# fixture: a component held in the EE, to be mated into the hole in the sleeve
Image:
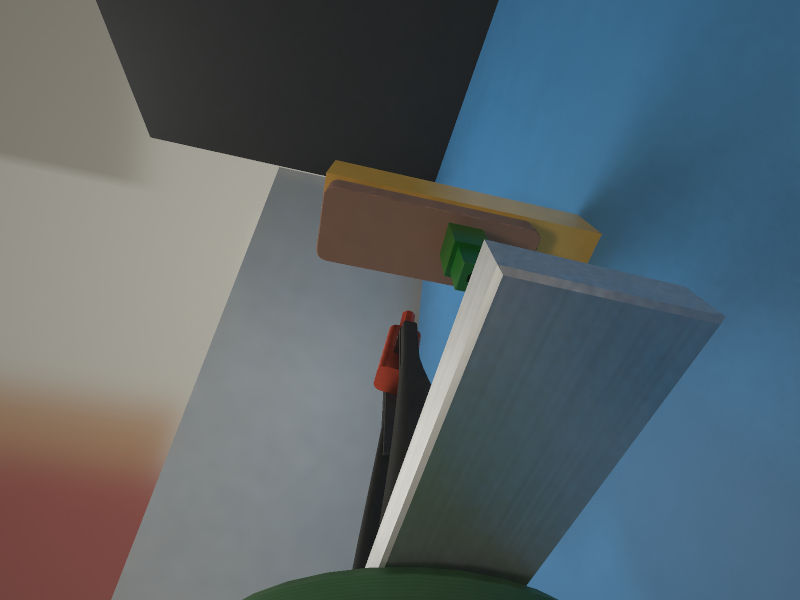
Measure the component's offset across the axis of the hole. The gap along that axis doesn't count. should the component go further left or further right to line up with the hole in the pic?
further right
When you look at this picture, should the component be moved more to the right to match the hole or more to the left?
right
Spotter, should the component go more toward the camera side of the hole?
Yes
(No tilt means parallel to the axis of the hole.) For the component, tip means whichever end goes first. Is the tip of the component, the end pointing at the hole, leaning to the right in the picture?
Yes
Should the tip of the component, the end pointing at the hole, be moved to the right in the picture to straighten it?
No
